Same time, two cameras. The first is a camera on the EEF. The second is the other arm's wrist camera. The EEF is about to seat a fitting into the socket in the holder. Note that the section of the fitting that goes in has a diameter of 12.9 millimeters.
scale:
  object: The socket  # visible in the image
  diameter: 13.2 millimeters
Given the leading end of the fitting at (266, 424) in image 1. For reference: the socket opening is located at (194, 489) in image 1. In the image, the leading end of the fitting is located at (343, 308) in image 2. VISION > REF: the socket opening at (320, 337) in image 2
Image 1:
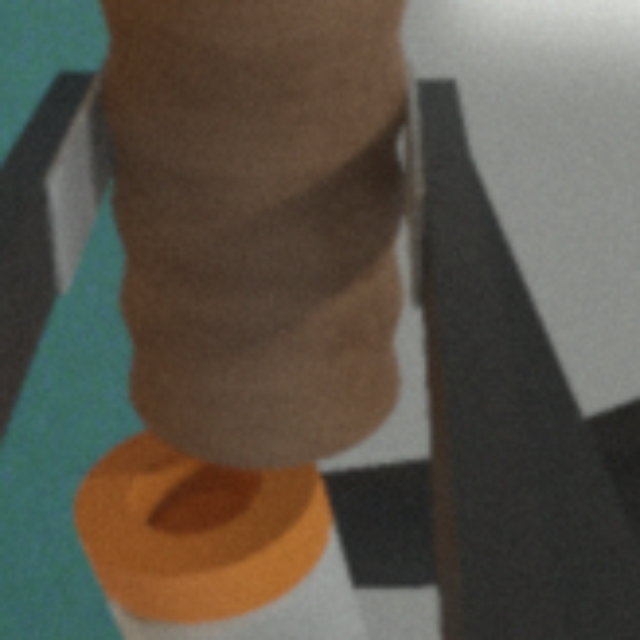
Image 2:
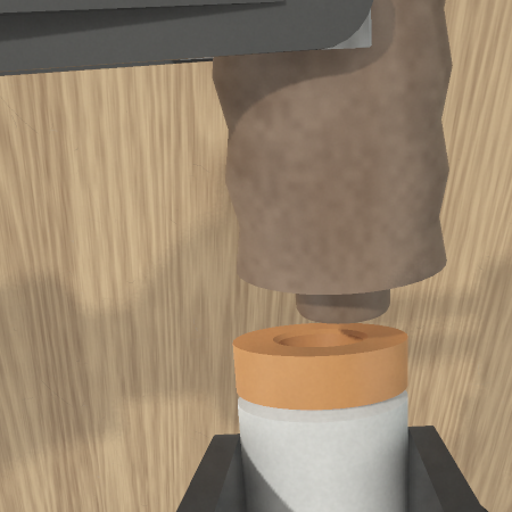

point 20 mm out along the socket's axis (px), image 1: (145, 344)
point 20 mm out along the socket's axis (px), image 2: (315, 200)
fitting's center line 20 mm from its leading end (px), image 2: (336, 153)
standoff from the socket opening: 5.7 mm
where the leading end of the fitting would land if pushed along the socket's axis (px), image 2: (344, 348)
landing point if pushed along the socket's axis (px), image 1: (277, 462)
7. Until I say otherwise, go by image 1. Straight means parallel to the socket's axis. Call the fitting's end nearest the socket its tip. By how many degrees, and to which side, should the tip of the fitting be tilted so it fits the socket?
10° to the right
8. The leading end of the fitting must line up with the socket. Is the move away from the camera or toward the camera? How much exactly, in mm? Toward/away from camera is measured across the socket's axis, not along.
0.6 mm toward
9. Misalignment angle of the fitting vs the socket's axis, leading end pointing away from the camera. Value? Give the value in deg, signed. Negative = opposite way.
5
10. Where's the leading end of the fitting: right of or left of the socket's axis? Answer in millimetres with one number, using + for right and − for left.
9.3
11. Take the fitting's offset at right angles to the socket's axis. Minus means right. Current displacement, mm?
-9.3 mm
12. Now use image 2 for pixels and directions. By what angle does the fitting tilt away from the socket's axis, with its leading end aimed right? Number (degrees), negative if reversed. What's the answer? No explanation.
1
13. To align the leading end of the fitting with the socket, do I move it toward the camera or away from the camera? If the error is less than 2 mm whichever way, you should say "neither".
away
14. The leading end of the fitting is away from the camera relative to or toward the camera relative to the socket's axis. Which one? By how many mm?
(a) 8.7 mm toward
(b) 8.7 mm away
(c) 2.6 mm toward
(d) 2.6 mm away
a
